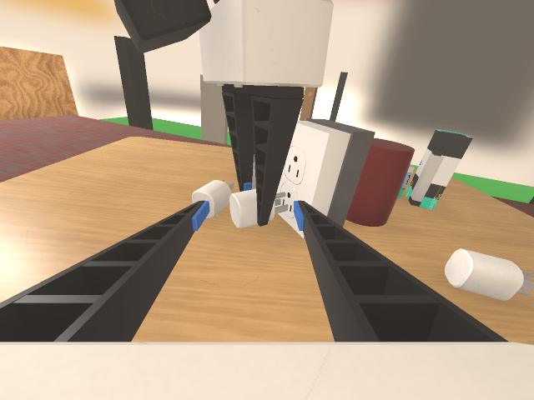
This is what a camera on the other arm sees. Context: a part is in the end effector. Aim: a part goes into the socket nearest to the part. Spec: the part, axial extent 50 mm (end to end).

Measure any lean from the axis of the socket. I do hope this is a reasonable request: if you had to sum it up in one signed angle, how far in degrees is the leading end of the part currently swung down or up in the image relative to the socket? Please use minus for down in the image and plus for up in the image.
+4°
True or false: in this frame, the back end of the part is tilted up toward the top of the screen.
False
